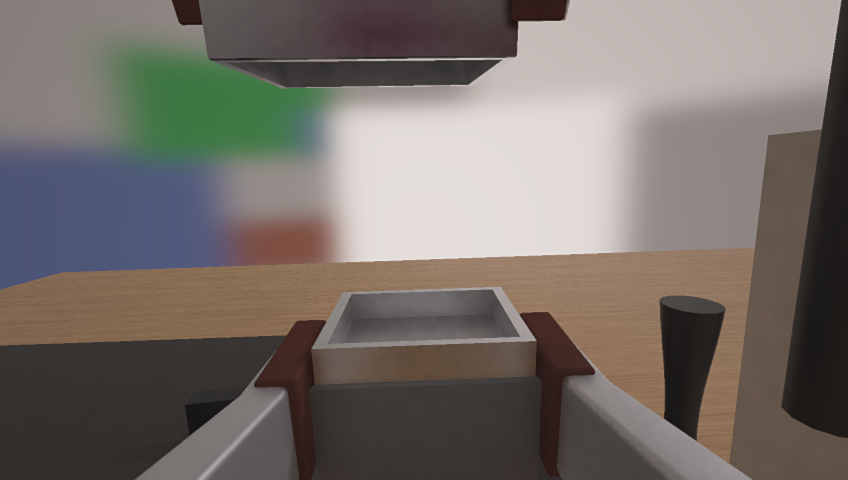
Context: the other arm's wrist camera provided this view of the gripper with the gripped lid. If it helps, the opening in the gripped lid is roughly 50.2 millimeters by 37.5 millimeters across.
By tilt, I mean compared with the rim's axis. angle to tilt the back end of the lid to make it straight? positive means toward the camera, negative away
-4°
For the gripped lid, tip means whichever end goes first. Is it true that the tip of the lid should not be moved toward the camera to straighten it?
No
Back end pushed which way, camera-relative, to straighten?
Away from the camera.
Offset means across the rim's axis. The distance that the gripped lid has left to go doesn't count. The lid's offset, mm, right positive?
-9.6 mm
